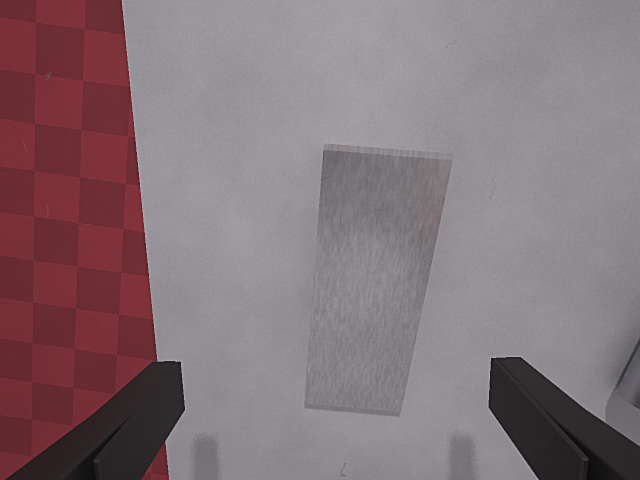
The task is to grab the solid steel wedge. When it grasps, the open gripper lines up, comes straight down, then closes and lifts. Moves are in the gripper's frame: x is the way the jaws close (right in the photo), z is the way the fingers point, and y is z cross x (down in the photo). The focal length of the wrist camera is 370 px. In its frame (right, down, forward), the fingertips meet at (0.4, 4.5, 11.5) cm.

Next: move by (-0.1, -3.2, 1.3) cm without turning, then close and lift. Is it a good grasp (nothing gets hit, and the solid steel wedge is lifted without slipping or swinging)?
No.

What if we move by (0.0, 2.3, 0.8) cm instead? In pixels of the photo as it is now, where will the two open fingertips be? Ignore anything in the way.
(198, 435) and (475, 433)

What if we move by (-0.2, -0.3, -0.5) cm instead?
(169, 387) and (491, 384)

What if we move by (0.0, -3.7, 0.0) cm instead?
(172, 272) and (495, 266)

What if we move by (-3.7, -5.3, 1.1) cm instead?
(70, 216) and (364, 209)
